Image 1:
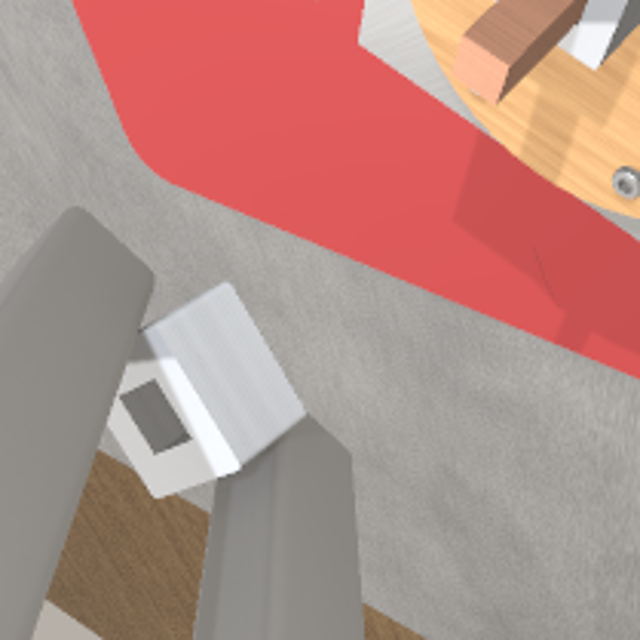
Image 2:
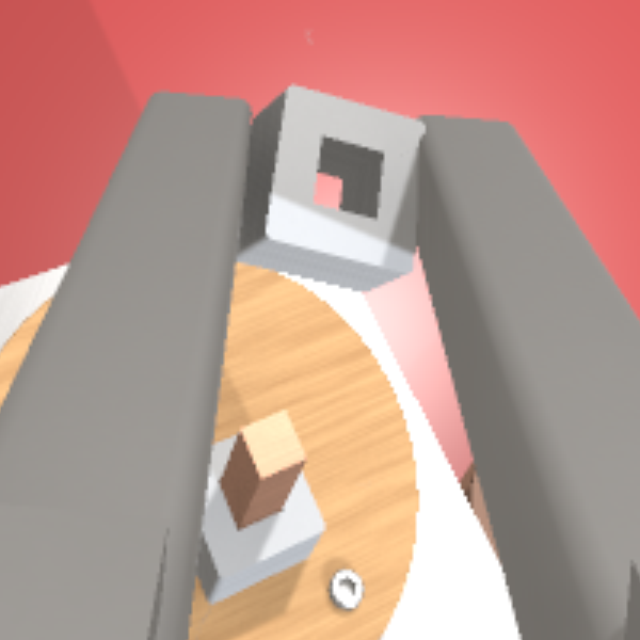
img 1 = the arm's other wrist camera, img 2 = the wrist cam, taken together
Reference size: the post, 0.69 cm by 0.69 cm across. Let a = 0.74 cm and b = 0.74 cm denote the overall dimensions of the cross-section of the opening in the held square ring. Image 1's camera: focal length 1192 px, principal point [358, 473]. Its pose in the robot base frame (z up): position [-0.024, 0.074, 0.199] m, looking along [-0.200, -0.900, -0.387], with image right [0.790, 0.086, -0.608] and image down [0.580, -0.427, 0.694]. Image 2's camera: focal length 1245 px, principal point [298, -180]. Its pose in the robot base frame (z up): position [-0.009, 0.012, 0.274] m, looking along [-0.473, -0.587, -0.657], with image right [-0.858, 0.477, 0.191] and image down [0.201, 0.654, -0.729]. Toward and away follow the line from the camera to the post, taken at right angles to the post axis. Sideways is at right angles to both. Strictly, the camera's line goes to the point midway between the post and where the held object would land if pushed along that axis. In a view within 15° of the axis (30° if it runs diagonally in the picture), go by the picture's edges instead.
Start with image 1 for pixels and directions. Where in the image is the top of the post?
[479, 71]
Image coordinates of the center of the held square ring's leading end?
[225, 368]
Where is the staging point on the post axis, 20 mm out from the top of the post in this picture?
[379, 170]
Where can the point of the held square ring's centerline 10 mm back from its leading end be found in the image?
[165, 410]
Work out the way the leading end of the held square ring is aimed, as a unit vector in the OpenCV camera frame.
[0.57, -0.50, 0.65]
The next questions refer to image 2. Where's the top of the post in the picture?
[273, 443]
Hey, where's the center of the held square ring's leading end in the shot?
[309, 202]
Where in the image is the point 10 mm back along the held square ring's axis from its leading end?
[343, 181]
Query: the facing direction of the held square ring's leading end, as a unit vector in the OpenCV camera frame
[-0.36, 0.48, 0.80]
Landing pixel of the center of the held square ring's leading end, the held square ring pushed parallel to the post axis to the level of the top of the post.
[243, 379]
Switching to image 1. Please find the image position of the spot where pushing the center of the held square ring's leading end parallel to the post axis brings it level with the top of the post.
[465, 124]
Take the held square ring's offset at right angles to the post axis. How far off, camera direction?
8.7 mm too far from the camera.
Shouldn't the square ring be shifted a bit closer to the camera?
Yes
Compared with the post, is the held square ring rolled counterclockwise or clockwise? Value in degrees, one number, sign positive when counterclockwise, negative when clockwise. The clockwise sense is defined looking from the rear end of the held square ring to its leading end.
-30
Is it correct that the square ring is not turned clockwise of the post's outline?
No
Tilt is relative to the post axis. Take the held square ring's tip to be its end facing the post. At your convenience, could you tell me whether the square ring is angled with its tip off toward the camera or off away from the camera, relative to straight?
Away
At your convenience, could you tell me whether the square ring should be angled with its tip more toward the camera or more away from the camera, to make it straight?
Toward
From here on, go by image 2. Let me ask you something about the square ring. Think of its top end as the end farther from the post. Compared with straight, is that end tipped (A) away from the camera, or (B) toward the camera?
B
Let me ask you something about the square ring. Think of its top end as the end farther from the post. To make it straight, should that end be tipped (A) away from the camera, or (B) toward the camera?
A
